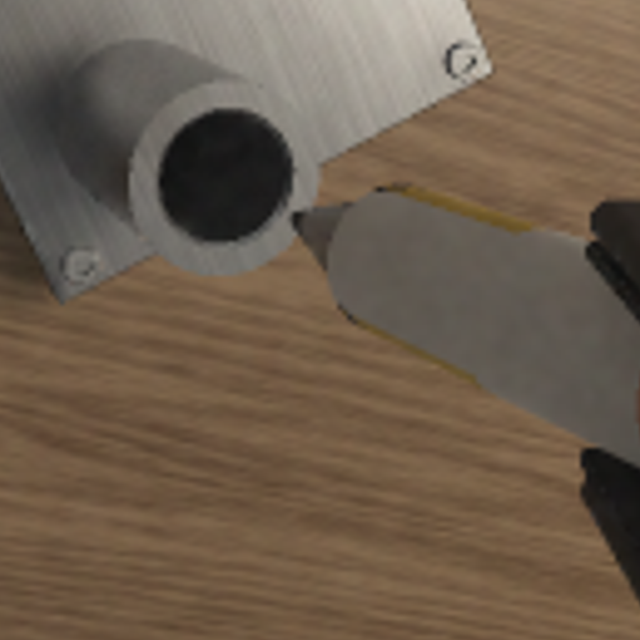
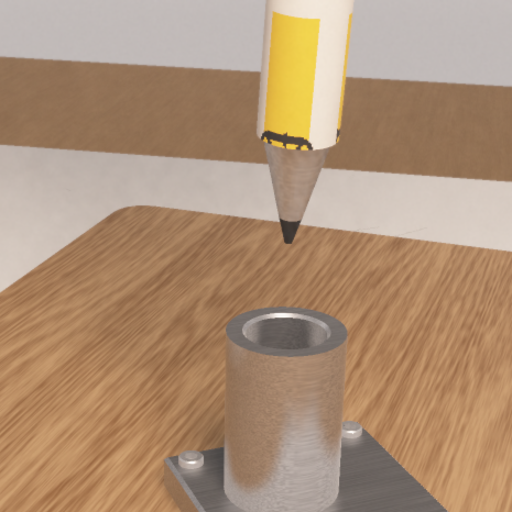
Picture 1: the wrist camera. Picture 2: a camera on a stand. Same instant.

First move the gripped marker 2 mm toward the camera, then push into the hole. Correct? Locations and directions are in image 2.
No. That move goes the wrong way. Swing the gripped marker's rear end 2.8 degrees left and 5.1 degrees away from the camera, pivoting on its leading end. Move the gripped marker 2 mm away from the camera. Then push it straight in.
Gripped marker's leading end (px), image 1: (295, 218)
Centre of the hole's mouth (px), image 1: (225, 179)
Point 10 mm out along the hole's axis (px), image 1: (250, 195)
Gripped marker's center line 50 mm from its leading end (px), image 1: (520, 310)
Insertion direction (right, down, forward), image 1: [-0.27, -0.12, 0.95]
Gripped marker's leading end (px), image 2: (288, 242)
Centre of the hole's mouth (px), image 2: (286, 330)
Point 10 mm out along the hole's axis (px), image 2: (287, 290)
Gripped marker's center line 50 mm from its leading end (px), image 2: (308, 19)
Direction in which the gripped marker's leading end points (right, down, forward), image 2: [-0.06, 0.87, 0.49]
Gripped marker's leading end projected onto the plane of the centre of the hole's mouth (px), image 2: (285, 333)
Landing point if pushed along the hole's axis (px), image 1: (236, 180)
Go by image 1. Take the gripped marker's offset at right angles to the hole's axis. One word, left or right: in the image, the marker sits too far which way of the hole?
right
